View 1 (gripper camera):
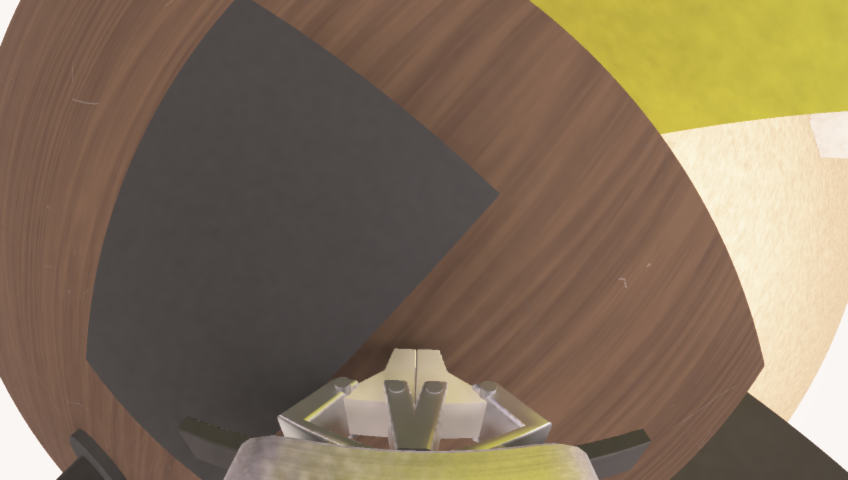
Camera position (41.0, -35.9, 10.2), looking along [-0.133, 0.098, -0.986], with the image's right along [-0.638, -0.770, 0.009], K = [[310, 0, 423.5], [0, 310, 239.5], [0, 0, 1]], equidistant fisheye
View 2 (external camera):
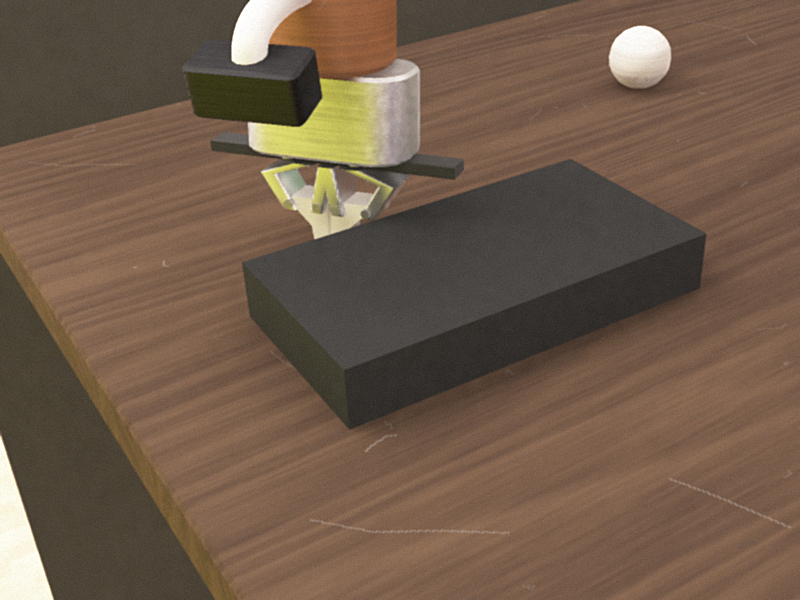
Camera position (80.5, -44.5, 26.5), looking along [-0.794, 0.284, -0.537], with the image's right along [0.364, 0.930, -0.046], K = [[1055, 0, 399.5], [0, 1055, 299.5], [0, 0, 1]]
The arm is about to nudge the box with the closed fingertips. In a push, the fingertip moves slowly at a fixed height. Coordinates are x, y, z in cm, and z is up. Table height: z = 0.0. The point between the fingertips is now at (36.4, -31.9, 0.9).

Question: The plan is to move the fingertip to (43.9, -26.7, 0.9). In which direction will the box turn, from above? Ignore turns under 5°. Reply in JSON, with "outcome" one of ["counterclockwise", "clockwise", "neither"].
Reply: {"outcome": "neither"}

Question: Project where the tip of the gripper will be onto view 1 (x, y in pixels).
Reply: (193, 291)

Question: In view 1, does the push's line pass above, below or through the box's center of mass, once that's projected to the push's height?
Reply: Through it

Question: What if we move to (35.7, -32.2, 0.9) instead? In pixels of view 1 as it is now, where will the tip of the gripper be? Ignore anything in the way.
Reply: (437, 376)

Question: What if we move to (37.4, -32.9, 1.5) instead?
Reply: (419, 340)
